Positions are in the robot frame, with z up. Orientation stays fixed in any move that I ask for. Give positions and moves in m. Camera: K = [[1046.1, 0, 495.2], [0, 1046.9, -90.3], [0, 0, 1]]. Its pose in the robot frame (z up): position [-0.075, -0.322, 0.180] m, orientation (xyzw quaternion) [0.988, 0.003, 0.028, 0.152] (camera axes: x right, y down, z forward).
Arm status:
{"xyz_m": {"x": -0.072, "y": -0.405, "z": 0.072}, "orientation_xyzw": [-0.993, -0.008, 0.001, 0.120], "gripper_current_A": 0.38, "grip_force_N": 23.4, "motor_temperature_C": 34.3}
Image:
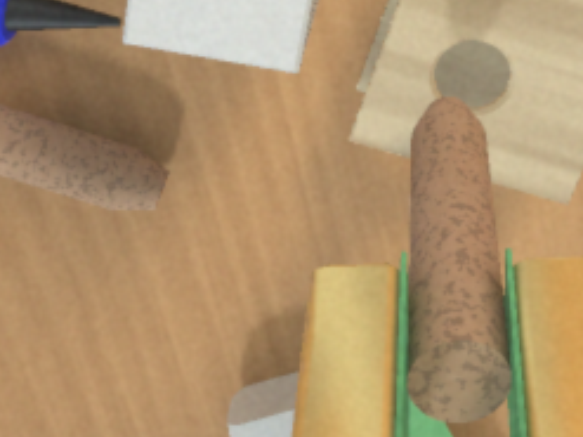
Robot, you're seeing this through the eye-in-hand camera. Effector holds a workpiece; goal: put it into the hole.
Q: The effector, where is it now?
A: {"x": -0.072, "y": -0.405, "z": 0.072}
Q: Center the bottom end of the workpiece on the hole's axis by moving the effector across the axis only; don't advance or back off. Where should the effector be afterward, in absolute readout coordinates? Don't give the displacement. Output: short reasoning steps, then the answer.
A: Now at {"x": -0.072, "y": -0.405, "z": 0.072}
Move by {"x": 0.004, "y": 0.003, "z": 0.000}
x: -0.072 + 0.004 = -0.068
y: -0.405 + 0.003 = -0.402
z: 0.072 + 0.000 = 0.072
=> {"x": -0.068, "y": -0.402, "z": 0.072}
